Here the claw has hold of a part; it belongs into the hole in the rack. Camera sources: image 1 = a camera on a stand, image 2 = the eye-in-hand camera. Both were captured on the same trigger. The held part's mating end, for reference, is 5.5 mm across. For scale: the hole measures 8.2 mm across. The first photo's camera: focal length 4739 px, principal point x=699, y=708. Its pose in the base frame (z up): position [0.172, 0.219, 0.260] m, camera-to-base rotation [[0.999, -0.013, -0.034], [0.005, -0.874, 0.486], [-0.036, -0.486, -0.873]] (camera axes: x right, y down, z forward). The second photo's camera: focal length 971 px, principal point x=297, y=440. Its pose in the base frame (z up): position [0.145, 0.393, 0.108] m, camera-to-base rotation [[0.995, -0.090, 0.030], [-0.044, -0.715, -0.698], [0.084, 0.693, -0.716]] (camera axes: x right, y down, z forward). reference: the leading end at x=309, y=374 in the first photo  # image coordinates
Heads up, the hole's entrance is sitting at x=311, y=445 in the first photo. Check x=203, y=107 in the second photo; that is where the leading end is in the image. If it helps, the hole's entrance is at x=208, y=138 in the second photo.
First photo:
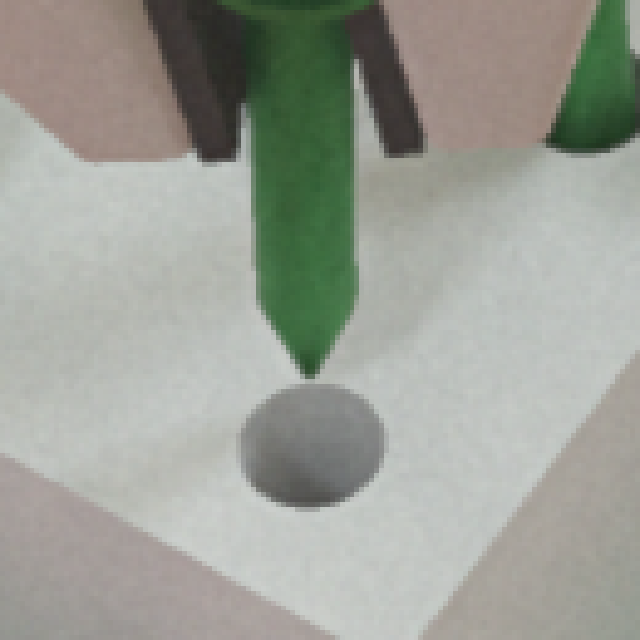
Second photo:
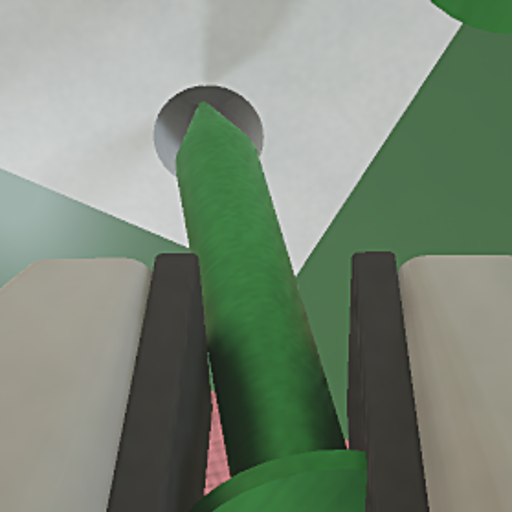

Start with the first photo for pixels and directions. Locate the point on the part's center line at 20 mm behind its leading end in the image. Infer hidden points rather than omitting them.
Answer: x=303, y=168

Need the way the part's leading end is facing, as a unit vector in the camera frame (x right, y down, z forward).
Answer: [-0.06, 0.47, 0.88]

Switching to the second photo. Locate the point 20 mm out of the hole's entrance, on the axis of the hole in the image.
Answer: x=215, y=295

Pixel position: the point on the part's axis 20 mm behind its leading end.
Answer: x=242, y=268

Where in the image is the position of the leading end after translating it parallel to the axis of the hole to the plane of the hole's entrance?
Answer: x=203, y=94

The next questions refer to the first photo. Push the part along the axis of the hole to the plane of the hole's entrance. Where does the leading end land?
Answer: x=313, y=393

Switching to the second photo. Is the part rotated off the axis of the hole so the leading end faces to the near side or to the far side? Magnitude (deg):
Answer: 1 degree to the near side

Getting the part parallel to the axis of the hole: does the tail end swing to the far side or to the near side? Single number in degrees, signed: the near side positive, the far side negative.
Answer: 1

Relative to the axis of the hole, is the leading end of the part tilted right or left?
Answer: Left

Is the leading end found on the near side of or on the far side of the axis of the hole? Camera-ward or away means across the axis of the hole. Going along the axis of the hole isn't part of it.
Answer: Near side
